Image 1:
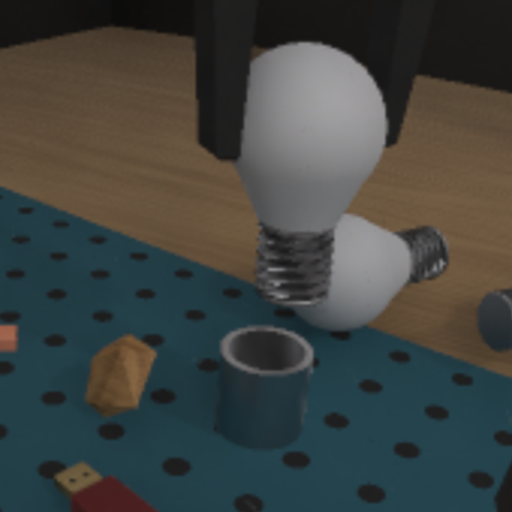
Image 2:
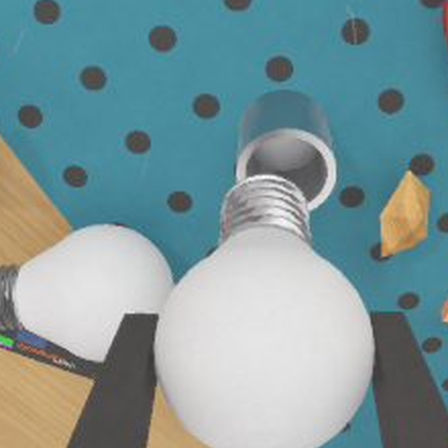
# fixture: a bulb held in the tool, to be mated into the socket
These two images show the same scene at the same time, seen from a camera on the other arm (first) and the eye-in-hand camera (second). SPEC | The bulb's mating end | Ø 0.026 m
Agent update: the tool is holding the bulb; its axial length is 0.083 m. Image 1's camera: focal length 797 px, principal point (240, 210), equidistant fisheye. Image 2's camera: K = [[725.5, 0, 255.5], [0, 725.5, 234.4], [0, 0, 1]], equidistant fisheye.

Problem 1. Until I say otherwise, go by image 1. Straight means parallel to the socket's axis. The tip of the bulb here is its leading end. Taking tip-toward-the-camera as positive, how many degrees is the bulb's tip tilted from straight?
3 degrees
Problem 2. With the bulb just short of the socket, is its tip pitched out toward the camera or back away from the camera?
Out toward the camera
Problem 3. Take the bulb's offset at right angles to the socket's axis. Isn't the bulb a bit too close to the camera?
No
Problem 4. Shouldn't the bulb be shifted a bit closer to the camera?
Yes
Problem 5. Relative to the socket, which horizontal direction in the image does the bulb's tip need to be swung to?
Left
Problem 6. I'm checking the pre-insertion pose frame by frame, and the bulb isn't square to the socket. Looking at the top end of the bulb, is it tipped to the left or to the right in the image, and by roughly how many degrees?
To the left, about 2°
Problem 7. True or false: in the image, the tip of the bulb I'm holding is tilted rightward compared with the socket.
True
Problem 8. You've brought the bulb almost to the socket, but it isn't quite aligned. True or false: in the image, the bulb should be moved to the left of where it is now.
True
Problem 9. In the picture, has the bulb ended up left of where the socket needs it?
No
